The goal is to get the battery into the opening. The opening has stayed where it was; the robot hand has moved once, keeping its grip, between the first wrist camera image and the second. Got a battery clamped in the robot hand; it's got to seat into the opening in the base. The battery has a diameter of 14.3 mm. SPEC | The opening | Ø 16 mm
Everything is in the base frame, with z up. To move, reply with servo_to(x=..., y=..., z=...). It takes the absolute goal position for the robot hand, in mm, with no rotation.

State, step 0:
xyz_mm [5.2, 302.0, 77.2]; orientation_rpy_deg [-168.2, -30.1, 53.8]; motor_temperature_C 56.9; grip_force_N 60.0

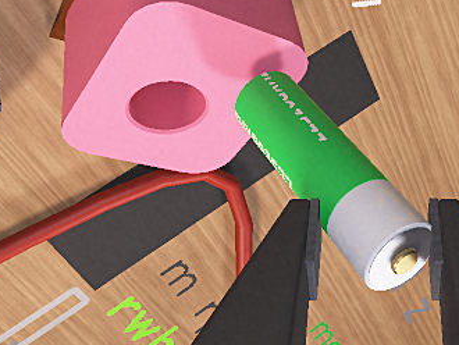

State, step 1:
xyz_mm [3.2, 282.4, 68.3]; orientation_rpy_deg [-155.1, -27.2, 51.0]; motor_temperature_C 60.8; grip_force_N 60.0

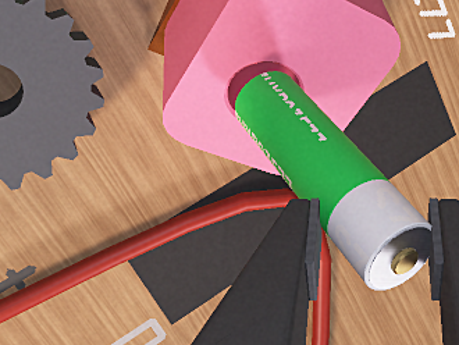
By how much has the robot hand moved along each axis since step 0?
[-2.0, -19.6, -8.9]
